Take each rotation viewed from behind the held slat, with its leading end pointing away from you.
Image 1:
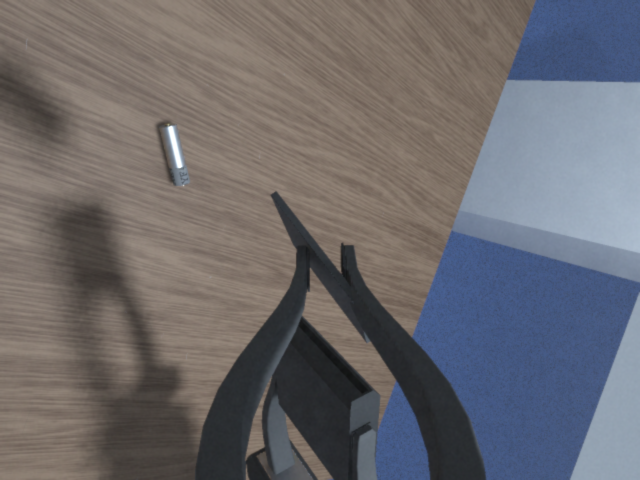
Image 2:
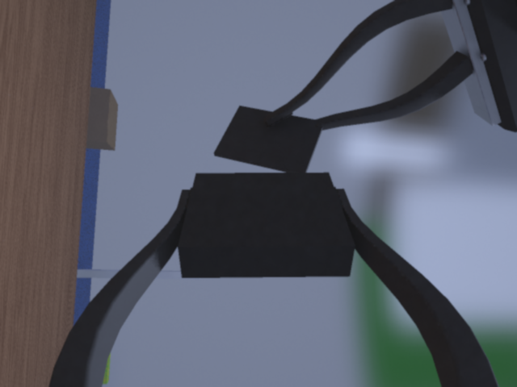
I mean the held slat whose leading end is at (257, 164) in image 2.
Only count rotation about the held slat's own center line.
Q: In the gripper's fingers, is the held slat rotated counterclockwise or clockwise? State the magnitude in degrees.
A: 32 degrees counterclockwise
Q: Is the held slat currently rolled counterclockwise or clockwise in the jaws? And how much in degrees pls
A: 32 degrees counterclockwise
